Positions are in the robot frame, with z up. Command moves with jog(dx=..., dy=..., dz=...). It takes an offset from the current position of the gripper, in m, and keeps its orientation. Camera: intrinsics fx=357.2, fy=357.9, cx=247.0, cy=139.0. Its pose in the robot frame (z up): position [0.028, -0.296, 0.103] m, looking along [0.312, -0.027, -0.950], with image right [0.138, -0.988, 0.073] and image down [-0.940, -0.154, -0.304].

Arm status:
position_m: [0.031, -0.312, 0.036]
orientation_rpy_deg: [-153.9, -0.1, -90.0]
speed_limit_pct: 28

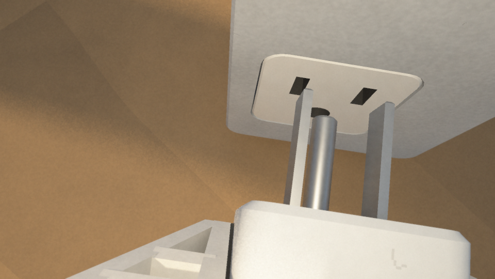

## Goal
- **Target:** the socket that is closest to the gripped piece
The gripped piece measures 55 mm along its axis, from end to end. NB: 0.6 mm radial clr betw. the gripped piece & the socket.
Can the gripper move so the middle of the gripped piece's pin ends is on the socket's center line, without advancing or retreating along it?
jog(dx=0.000, dy=-0.001, dz=-0.010)
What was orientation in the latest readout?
[-153.9, -0.1, -90.0]
